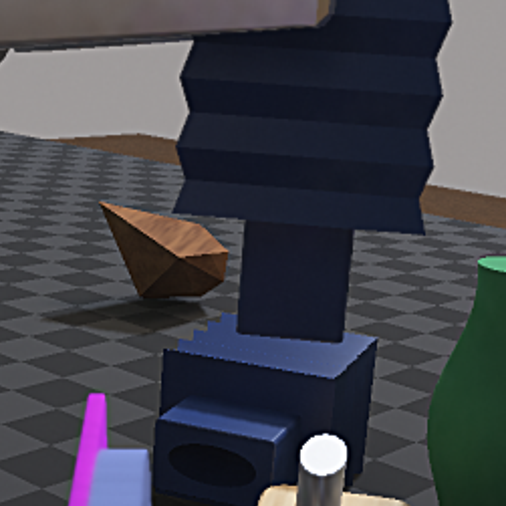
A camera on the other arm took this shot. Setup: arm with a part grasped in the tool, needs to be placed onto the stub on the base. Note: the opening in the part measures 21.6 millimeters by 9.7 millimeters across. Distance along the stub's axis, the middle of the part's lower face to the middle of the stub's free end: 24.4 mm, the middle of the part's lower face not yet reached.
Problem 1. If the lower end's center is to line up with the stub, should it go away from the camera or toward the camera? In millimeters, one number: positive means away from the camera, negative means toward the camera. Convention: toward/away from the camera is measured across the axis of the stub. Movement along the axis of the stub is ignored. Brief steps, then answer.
Lower end at (294, 316), stub at (323, 453)
Gap along the axis ≈ 24.4 mm
Pushed straight on, it lands at (282, 448)
Its miss has a component of 0.8 px away from the camera
Scale that way ≈ 2.01 px/mm
Offset = 0.8 / 2.01 = 0.4 mm
Final answer: -0.4
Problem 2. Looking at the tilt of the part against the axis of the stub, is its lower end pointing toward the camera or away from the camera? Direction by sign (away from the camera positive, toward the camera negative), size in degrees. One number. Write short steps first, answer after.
If it were straight, the part would be seen about 75° from end-on
It's seen about 75° from end-on
Its tail end leans 75 - 75 = 0°
Final answer: 0
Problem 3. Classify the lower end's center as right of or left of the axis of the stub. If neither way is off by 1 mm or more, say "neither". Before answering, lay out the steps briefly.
Lower end at (294, 316), stub at (323, 453)
Gap along the axis ≈ 24.4 mm
Pushed straight on, it lands at (282, 448)
Its miss has a component of 41.9 px left
Scale that way ≈ 5.64 px/mm
Offset = 41.9 / 5.64 = 7.4 mm
Final answer: left
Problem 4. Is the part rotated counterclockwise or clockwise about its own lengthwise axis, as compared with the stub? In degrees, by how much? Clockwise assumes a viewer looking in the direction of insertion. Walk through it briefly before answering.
Across its lower end, its midline runs from (244, 311) to (345, 321)
Matched to the stub, that would run from (244, 311) to (345, 322)
So it's rolled about 2° counterclockwise
Final answer: counterclockwise, 2°
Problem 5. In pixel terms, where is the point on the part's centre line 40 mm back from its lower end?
(316, 77)
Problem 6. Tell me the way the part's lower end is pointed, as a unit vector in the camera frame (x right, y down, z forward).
[-0.06, 0.94, 0.32]
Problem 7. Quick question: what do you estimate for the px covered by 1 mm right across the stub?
5.7
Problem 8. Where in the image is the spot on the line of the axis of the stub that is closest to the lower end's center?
(337, 321)
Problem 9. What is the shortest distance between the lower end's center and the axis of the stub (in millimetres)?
7.4 mm
